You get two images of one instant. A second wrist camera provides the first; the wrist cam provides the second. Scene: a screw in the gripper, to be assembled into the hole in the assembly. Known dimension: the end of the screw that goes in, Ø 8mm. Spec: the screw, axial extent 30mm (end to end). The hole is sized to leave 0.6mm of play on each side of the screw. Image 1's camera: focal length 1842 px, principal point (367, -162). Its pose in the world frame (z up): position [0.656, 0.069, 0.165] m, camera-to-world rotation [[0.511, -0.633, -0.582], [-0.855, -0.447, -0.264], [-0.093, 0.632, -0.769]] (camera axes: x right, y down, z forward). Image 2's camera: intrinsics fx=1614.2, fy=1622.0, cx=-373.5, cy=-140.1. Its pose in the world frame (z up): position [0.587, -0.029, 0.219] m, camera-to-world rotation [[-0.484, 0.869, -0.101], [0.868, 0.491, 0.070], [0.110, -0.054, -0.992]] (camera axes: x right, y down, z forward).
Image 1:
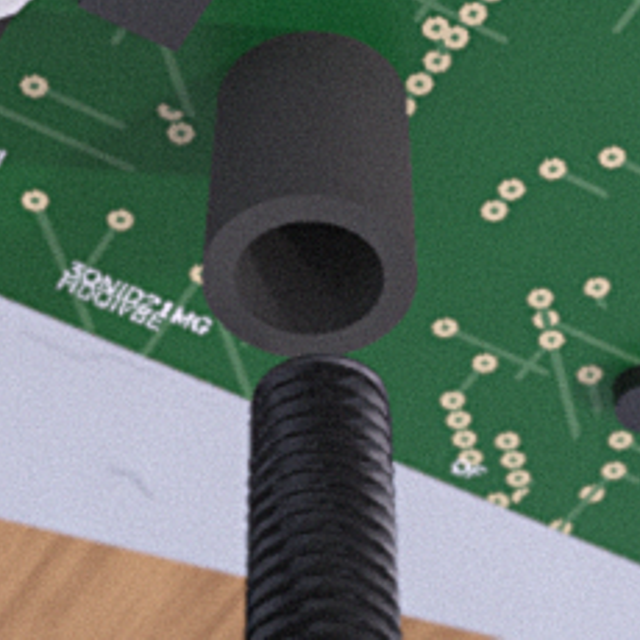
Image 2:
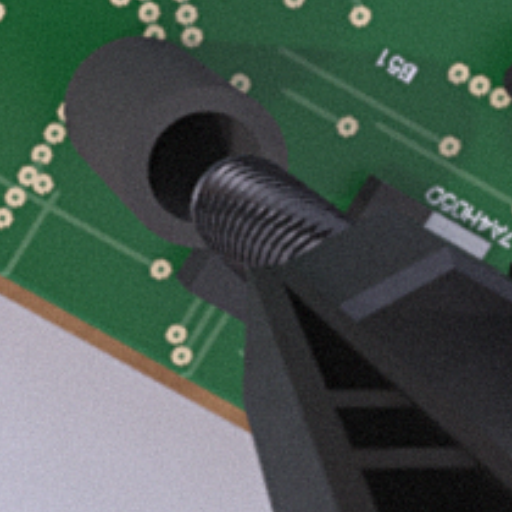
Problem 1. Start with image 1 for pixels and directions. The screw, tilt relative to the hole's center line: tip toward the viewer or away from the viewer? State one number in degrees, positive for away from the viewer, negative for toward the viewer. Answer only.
-1
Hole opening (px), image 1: (309, 279)
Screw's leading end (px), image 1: (320, 399)
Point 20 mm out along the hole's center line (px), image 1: (304, 552)
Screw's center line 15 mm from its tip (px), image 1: (322, 635)
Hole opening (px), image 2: (205, 167)
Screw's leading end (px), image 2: (242, 205)
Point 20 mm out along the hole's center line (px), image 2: (314, 263)
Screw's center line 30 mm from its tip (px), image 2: (447, 379)
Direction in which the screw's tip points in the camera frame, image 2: [0.01, -0.10, 0.99]
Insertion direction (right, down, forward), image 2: [-0.01, -0.13, 0.99]
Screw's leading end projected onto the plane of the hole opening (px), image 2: (196, 164)
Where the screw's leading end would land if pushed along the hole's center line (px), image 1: (321, 282)
